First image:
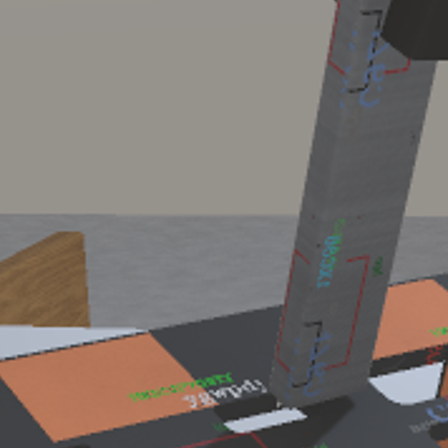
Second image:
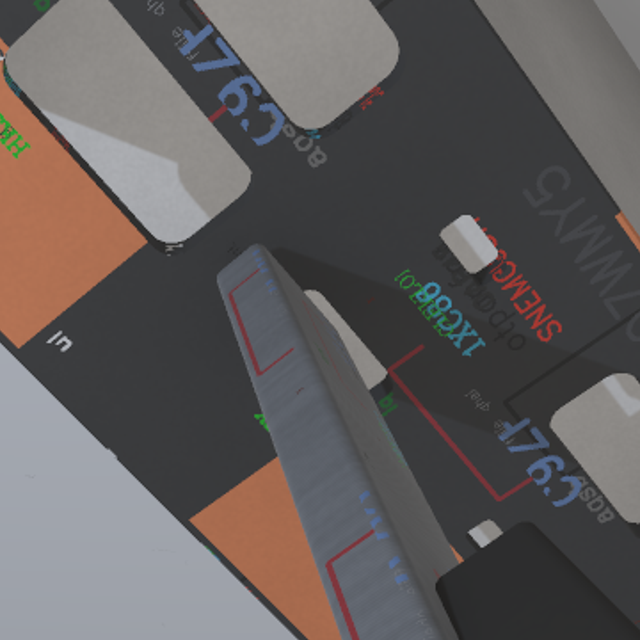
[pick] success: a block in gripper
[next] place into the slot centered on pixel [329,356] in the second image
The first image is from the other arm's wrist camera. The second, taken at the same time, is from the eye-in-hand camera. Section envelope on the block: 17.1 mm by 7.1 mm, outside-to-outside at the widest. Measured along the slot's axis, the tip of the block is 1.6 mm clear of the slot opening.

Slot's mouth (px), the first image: (268, 409)
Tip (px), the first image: (317, 389)
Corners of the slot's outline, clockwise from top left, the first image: (208, 407), (299, 386), (326, 412), (235, 434)
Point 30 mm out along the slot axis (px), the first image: (294, 257)
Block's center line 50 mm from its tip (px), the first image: (367, 136)
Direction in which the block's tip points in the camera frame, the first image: [-0.14, 0.80, 0.58]
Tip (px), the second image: (278, 306)
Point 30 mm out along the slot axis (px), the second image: (368, 477)
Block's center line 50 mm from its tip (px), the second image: (374, 524)
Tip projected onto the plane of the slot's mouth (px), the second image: (276, 301)
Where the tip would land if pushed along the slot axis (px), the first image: (316, 397)
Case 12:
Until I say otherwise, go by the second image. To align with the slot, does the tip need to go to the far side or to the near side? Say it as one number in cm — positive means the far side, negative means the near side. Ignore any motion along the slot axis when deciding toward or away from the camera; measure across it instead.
0.9
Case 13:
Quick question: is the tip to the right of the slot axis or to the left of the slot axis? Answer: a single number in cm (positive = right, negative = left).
-0.4
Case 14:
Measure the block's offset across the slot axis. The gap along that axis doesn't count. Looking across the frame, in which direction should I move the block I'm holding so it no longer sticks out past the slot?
To the right.
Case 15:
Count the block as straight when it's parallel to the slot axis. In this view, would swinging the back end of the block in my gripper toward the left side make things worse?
No
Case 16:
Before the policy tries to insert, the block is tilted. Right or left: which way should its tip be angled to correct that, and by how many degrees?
Right, 4 degrees
